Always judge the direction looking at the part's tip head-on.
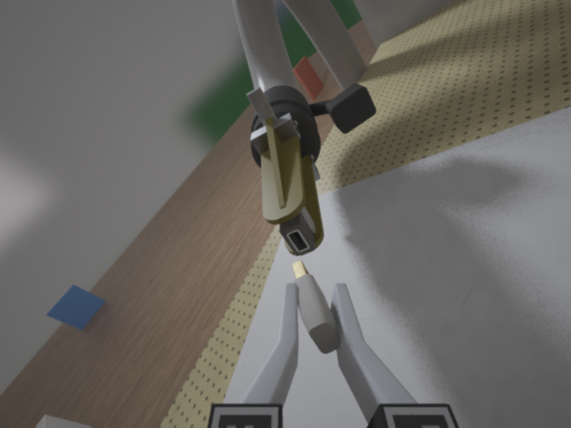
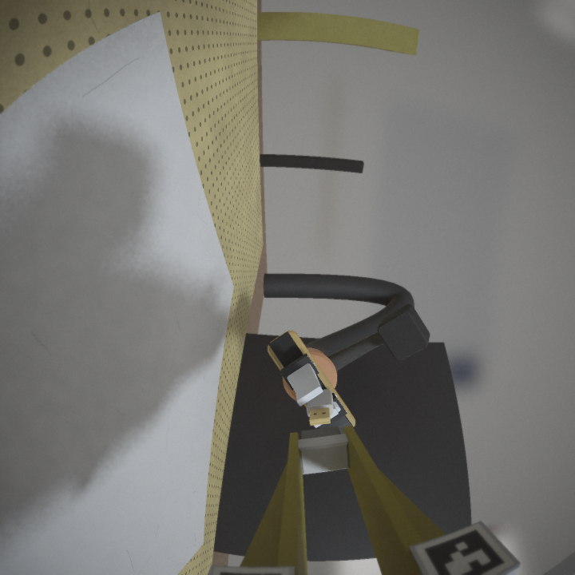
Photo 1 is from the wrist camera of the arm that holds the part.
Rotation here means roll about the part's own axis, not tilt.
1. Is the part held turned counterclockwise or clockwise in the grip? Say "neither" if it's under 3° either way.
clockwise
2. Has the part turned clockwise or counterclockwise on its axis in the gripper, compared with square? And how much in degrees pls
26.4° clockwise
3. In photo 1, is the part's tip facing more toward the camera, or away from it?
away
